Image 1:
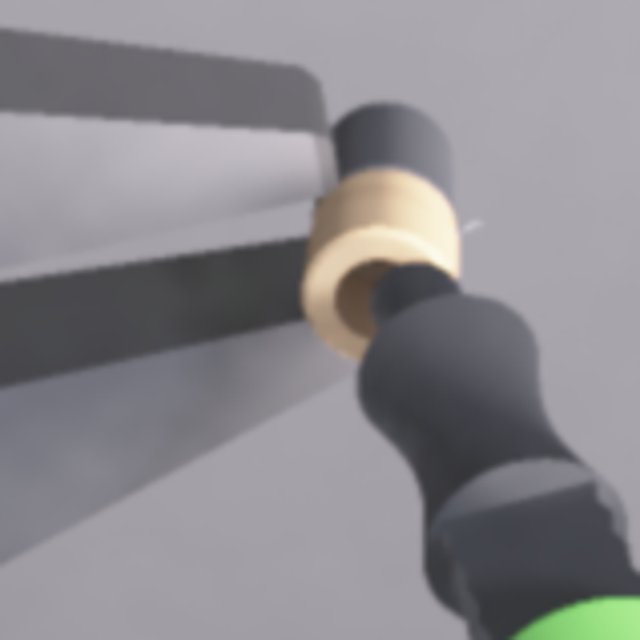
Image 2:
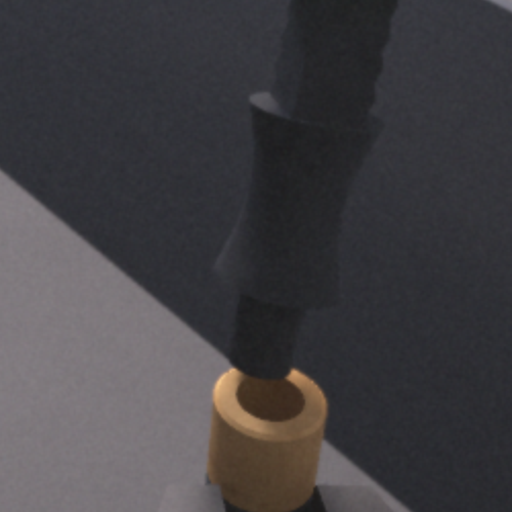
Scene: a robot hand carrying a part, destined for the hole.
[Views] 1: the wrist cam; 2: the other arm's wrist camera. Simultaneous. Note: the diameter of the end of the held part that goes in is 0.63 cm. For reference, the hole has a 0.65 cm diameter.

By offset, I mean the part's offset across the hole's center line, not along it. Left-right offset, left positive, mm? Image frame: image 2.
1.5 mm
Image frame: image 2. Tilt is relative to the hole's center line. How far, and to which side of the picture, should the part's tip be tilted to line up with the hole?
5° to the right
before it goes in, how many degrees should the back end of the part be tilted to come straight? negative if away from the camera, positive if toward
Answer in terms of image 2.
+15°
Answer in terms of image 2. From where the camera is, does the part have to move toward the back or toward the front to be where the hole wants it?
front
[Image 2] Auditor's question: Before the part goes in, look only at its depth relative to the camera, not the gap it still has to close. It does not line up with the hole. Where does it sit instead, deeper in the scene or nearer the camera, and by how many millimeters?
Deeper in the scene, 2.2 mm
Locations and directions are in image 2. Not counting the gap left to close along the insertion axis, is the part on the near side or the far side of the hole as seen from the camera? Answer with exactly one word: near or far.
far
